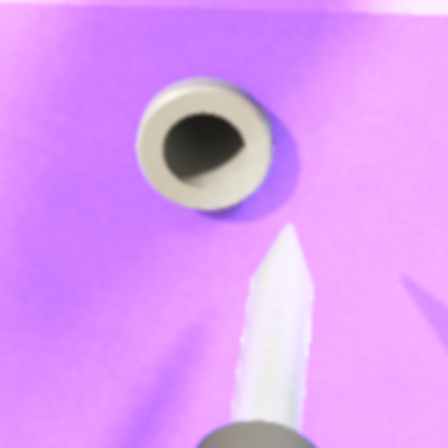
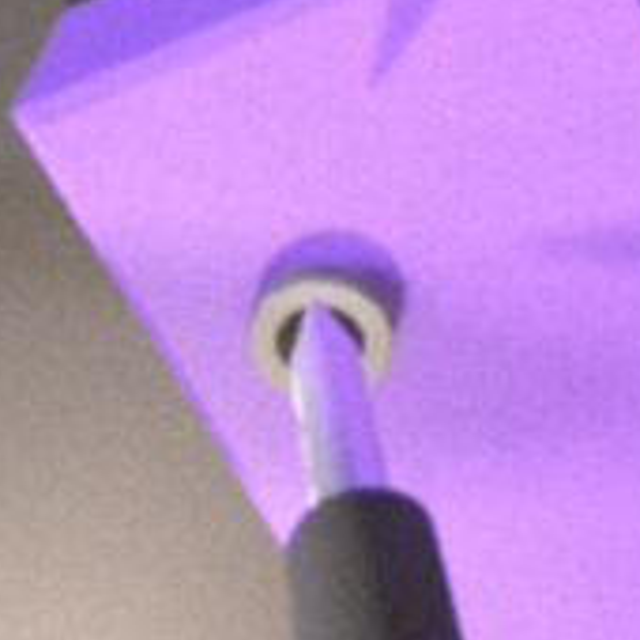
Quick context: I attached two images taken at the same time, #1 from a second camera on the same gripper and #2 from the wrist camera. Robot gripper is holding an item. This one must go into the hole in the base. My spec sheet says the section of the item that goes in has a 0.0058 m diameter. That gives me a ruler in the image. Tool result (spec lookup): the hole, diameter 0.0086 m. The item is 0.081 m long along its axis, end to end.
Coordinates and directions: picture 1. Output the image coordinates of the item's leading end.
(289, 228)

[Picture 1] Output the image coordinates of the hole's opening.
(204, 151)

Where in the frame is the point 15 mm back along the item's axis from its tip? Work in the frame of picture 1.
(276, 336)

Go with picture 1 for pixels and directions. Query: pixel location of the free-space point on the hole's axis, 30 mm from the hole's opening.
(178, 312)

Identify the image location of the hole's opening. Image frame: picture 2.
(320, 343)

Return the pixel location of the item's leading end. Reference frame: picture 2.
(314, 302)

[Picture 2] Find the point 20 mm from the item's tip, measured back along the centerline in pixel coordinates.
(343, 454)

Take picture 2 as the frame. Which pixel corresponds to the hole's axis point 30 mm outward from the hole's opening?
(291, 589)

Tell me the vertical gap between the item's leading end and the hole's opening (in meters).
0.0074

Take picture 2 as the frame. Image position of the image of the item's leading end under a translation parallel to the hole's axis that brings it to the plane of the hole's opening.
(320, 254)

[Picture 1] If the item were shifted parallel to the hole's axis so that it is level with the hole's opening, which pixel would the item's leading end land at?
(289, 192)

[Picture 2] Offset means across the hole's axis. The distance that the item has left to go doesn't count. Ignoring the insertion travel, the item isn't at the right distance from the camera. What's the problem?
It's too close to the camera.

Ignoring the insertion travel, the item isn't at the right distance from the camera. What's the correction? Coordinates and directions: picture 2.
Move it farther from the camera.

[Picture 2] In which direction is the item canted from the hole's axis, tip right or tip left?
left

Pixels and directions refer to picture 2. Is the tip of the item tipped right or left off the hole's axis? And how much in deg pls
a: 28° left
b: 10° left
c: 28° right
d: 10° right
b

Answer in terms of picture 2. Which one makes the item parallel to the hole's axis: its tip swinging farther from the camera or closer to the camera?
closer

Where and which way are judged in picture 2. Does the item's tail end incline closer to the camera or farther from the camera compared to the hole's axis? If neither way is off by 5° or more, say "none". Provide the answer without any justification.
none

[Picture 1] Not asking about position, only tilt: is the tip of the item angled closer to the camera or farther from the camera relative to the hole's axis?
closer
